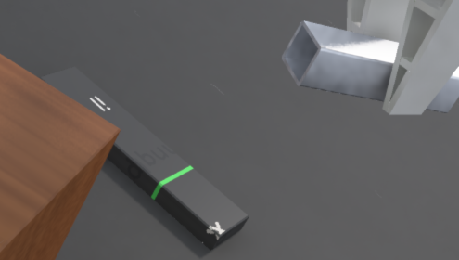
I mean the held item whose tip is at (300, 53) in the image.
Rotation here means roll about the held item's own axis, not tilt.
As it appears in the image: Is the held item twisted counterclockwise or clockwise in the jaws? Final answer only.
clockwise

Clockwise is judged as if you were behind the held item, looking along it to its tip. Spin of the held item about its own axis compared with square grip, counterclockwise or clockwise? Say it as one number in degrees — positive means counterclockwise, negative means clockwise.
13
